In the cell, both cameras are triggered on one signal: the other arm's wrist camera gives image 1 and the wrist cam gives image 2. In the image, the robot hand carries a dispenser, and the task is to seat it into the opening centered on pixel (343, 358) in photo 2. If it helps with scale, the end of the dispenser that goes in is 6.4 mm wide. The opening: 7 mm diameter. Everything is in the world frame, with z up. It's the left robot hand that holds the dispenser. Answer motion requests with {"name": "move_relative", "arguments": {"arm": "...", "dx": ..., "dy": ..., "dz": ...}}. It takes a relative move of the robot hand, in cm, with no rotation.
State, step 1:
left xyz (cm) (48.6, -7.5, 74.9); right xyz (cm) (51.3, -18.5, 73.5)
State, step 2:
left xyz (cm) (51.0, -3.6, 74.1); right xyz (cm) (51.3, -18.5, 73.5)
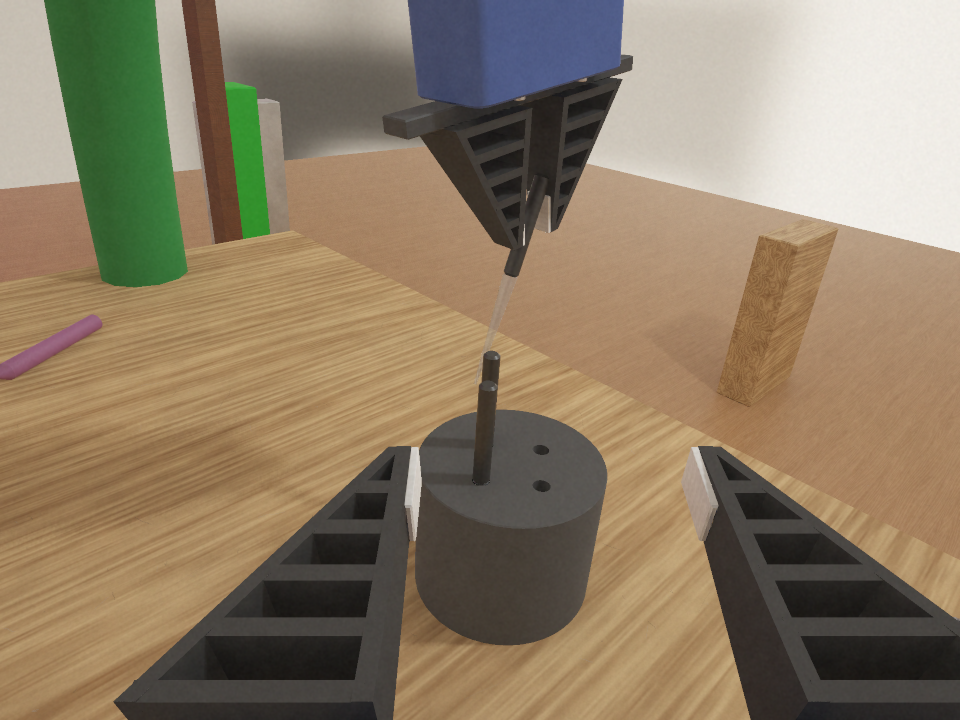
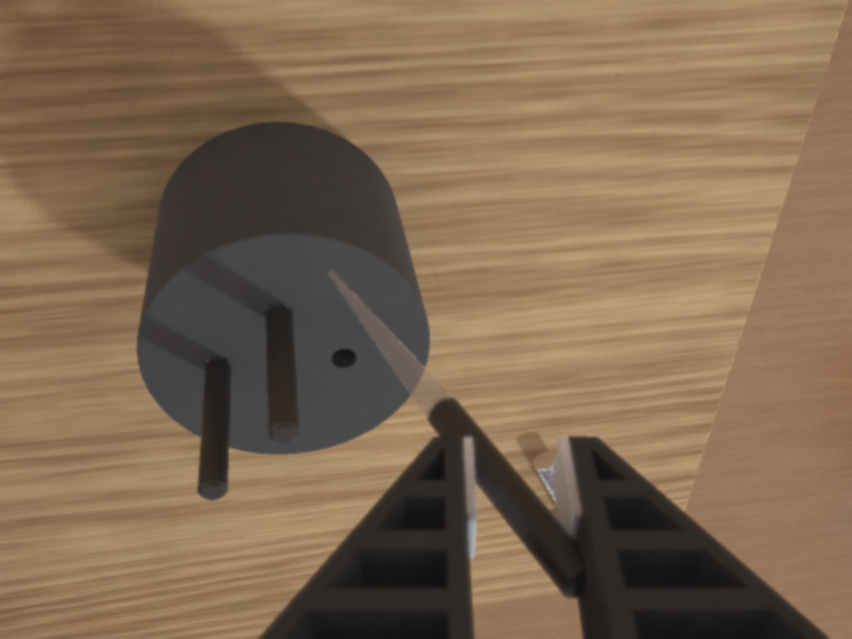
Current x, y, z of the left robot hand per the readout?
(51.0, -3.6, 74.1)

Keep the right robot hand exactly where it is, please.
{"name": "move_relative", "arguments": {"arm": "right", "dx": 0.0, "dy": 0.0, "dz": 0.0}}

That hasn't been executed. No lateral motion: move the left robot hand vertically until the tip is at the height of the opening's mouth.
{"name": "move_relative", "arguments": {"arm": "left", "dx": 0.0, "dy": 0.0, "dz": -1.5}}
